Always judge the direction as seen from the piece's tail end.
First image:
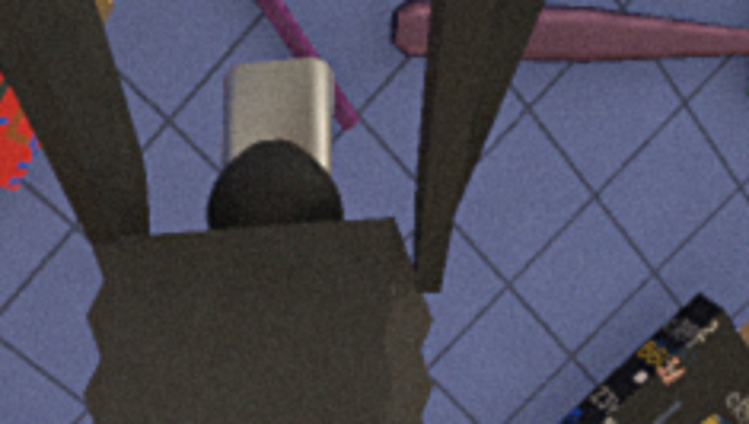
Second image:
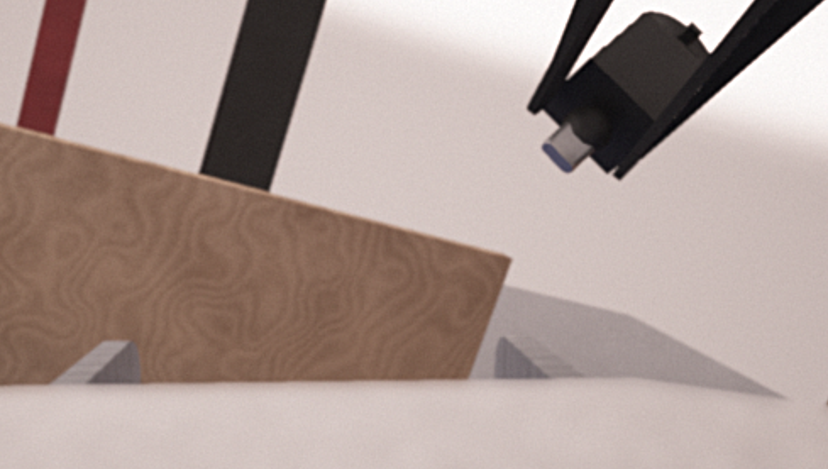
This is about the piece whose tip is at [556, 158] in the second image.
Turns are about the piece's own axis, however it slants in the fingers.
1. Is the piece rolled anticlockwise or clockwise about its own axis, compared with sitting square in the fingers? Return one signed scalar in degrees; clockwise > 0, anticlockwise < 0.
-11
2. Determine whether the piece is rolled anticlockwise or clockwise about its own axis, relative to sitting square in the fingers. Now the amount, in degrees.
11° anticlockwise
